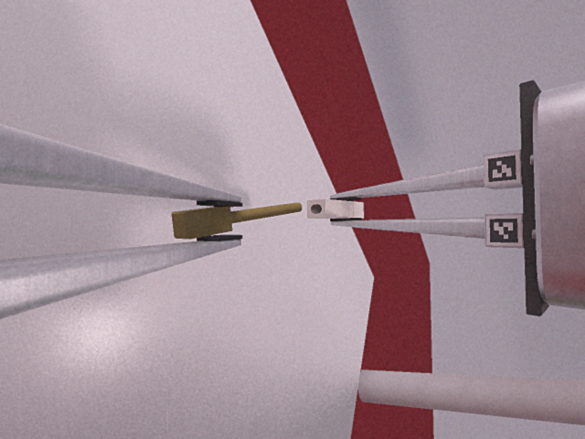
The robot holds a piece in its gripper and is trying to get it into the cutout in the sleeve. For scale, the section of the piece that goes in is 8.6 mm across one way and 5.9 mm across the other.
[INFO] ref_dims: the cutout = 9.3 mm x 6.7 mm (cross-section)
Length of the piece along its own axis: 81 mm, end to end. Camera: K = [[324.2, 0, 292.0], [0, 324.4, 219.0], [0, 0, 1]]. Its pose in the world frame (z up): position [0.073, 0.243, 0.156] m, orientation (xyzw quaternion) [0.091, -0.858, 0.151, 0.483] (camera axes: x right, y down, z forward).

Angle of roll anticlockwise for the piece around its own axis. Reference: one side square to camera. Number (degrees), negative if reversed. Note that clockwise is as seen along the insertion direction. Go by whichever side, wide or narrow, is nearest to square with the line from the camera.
-5
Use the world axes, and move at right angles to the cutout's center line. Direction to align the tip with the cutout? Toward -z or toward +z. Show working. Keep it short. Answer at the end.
Move toward the bottom of the picture ≈ 0.5 mm, along [-0.31, 0.92, -0.23]
Move further from the camera ≈ 4.5 mm, along [-0.08, -0.27, -0.96]
z: 0.5 × -0.23 + 4.5 × -0.96 = -4.4 mm
Answer: -z
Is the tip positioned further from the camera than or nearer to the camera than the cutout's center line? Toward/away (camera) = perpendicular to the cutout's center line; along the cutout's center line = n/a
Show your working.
Tip at [296, 207], cutout at [316, 209]
Gap along the axis ≈ 27.5 mm
Pushed straight in, it lands at [321, 208]
Its miss has a component of 5.4 px nearer to the camera
Scale that way ≈ 1.2 px/mm
Offset = 5.4 / 1.2 = 4.5 mm
Answer: Nearer
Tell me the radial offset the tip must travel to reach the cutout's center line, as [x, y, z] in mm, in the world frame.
[-0.5, -0.7, -4.5]
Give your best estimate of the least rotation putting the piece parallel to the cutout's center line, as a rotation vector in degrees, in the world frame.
[0, -3, -7]
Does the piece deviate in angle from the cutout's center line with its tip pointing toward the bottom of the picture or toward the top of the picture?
Up
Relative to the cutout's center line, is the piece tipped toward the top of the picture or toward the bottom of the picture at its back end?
Down
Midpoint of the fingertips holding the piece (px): [233, 220]
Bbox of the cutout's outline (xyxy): [310, 204, 321, 213]
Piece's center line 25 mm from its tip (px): [268, 211]
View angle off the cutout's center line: 35°
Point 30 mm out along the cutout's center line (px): [288, 207]
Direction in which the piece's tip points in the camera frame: [0.64, -0.13, 0.76]
